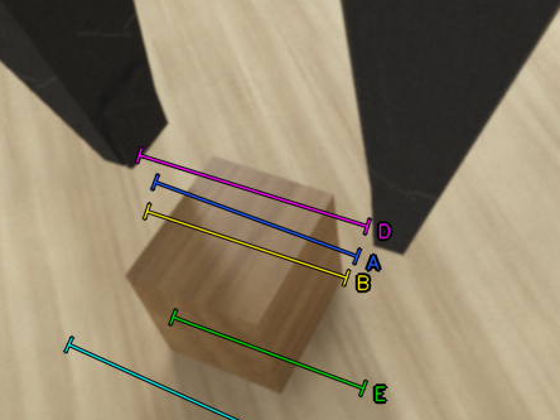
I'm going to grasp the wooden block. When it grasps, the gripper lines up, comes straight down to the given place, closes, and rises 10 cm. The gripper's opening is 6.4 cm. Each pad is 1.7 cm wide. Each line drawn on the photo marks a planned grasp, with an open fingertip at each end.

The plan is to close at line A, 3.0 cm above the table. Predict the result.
It's held firmly, and lifts cleanly.
